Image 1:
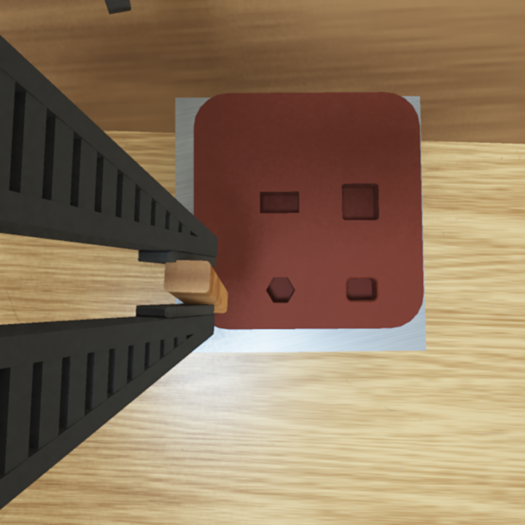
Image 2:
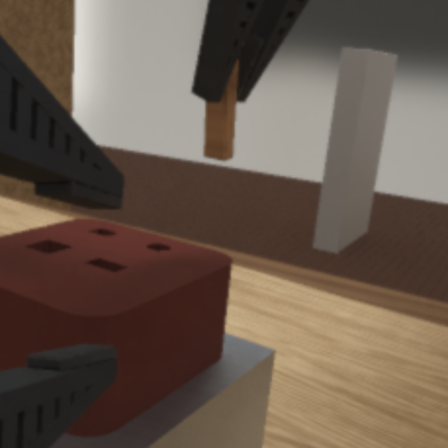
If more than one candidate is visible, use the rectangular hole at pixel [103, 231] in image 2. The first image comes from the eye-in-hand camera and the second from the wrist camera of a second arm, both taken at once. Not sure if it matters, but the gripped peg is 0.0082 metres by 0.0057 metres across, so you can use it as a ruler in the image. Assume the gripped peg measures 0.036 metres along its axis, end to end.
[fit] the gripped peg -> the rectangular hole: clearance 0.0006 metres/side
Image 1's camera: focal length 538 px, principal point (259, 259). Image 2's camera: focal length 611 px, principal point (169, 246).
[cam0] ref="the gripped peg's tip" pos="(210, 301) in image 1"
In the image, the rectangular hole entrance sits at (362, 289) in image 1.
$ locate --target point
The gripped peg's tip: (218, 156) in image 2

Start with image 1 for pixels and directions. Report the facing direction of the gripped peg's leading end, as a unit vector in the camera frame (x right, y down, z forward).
[0.03, 0.20, 0.98]
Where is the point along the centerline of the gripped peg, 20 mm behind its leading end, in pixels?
(199, 289)
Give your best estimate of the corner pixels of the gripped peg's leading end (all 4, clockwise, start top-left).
(195, 288), (228, 289), (227, 313), (193, 312)
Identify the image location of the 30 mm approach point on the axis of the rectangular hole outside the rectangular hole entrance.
(385, 290)
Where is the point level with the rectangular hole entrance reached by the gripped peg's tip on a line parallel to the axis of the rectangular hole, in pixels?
(220, 298)
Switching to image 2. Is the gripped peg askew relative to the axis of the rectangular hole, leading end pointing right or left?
right
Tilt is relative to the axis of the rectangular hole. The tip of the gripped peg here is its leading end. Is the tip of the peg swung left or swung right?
It's swung right.
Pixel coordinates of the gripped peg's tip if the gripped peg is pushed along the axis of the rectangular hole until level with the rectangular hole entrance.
(208, 258)
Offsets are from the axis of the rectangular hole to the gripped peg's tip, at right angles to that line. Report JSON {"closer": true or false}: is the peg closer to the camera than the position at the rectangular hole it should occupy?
{"closer": true}
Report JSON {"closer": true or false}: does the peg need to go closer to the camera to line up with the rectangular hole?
{"closer": false}
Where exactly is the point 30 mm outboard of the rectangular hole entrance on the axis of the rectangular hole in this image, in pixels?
(106, 148)
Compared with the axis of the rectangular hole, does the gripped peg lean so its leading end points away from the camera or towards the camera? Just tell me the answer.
away
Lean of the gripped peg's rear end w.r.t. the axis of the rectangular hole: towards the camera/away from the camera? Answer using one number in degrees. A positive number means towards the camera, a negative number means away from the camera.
+8
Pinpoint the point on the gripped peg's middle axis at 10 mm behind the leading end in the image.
(219, 125)
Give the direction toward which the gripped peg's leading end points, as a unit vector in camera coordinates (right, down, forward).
[-0.01, 0.91, 0.42]
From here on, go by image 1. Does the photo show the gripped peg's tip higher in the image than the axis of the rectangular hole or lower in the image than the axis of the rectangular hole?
lower
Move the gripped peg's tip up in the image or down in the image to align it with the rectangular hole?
up
